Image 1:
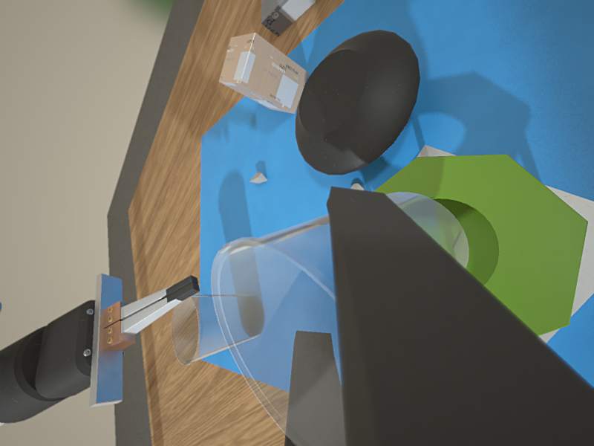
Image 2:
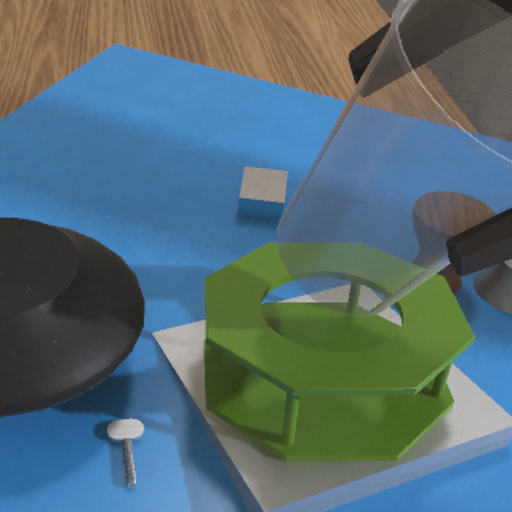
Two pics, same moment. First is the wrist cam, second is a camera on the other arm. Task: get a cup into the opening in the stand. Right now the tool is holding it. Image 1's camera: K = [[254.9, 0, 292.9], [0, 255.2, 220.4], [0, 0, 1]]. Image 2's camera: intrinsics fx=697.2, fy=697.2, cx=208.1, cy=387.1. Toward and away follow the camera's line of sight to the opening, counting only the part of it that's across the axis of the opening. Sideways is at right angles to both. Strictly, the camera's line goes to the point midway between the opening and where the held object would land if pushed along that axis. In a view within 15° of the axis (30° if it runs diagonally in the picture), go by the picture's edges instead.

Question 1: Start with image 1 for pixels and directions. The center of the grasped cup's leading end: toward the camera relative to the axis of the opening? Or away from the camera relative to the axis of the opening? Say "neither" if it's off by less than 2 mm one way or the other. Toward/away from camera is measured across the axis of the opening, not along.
away
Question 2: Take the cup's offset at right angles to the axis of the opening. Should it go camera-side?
Yes.
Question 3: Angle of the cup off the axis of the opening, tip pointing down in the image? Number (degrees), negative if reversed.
-29.0
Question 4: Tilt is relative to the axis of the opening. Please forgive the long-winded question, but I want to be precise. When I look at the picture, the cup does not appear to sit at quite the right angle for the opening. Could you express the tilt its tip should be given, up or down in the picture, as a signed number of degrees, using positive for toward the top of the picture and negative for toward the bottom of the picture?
-29.0°
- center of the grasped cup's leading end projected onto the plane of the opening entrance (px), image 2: x=330, y=316
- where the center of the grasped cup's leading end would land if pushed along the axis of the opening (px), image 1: x=421, y=251
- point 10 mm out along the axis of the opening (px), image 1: x=427, y=244
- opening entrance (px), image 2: x=331, y=308
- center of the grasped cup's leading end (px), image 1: x=405, y=244
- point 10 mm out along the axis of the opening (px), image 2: x=334, y=288
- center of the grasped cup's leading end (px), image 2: x=339, y=256
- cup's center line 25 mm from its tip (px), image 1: x=382, y=265
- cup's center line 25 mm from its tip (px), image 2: x=376, y=215
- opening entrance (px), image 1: x=432, y=247
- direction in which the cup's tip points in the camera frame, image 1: [0.69, -0.31, 0.66]
